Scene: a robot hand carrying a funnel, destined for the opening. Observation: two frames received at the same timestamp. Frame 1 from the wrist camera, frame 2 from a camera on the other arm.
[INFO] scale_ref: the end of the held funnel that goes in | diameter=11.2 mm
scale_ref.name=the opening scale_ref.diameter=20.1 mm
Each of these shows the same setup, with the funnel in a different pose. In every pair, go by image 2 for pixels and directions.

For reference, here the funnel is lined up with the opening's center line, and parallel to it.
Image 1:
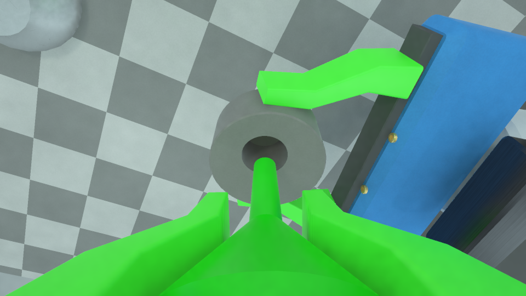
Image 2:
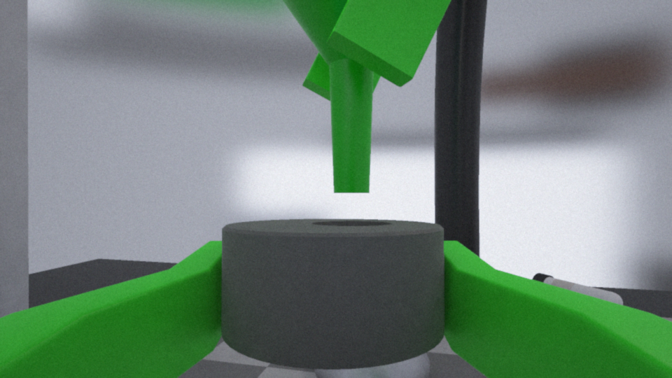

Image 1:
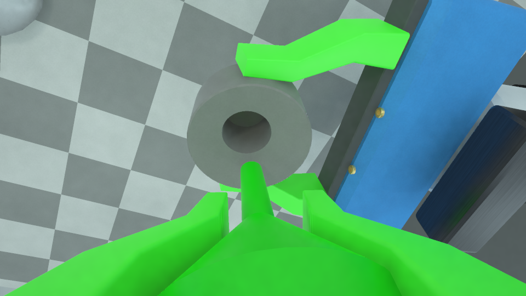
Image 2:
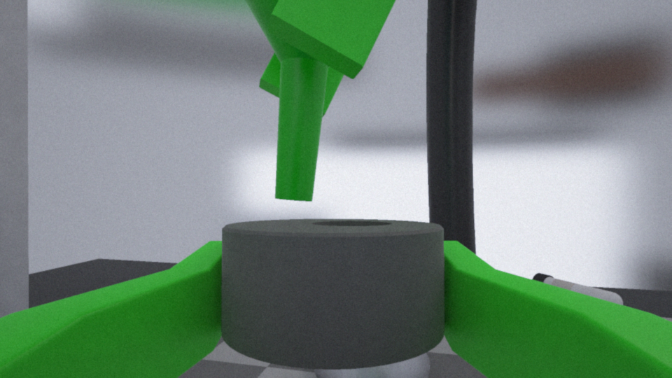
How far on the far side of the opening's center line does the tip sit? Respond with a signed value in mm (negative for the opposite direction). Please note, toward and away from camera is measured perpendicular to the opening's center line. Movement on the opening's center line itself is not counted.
-4.1
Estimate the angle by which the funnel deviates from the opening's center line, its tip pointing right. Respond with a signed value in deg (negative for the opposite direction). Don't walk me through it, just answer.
-5
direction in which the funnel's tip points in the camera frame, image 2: [-0.08, 1.00, 0.01]

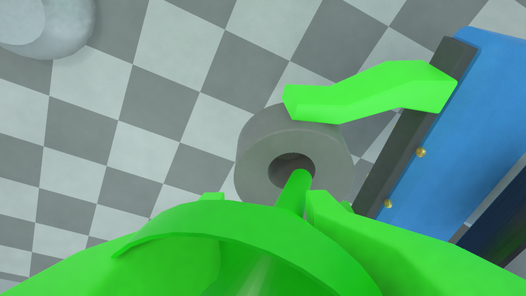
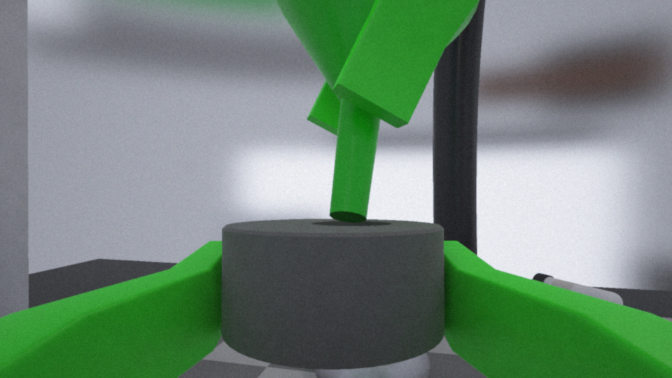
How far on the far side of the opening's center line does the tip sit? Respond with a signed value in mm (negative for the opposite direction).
-4.5
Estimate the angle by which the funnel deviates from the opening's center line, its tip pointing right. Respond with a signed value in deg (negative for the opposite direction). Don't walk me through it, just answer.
-7
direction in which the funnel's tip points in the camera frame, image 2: [-0.13, 0.93, -0.35]

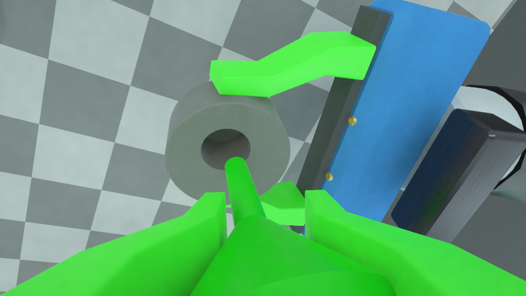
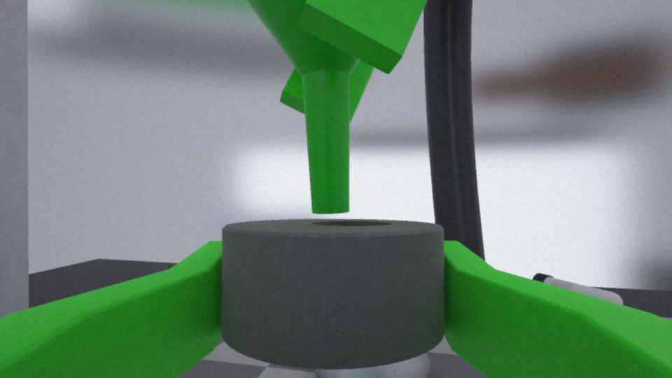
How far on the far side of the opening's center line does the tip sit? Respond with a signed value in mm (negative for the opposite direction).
-4.6
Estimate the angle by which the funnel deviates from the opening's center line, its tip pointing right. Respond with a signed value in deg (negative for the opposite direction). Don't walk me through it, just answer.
2
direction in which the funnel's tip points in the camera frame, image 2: [0.03, 1.00, 0.04]

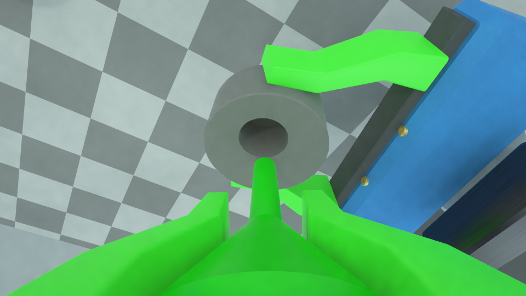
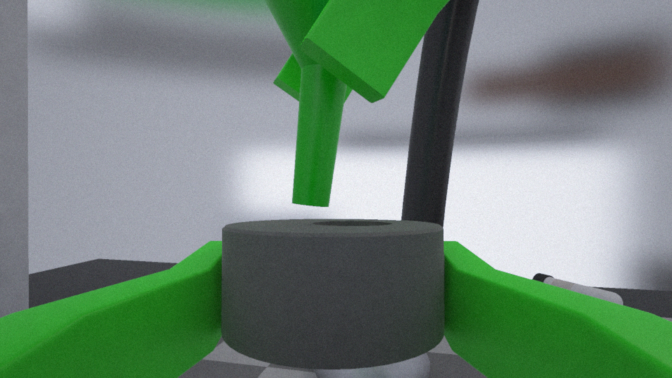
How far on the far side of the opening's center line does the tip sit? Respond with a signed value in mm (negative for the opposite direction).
-3.8
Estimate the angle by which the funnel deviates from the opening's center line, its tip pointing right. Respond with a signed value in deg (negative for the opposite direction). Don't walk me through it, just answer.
-6
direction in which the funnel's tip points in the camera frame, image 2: [-0.11, 0.99, 0.00]

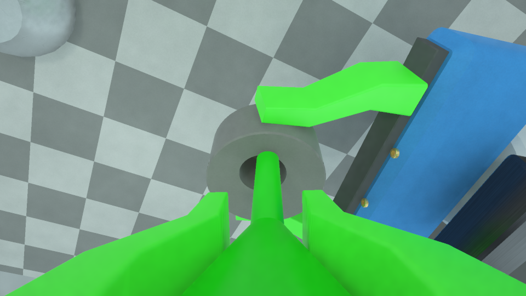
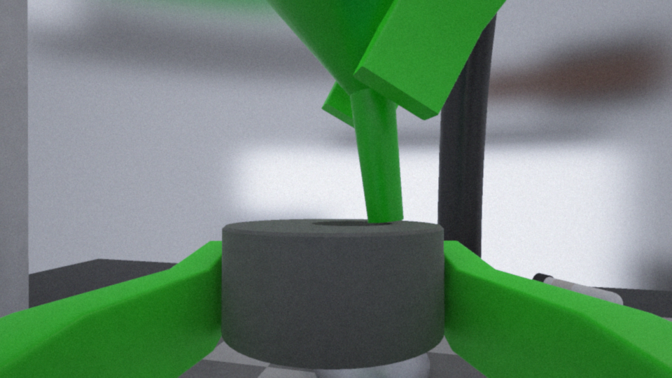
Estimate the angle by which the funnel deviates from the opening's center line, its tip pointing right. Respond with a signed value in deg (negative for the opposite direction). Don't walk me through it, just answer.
6
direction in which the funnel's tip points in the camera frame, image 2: [0.10, 0.99, -0.02]
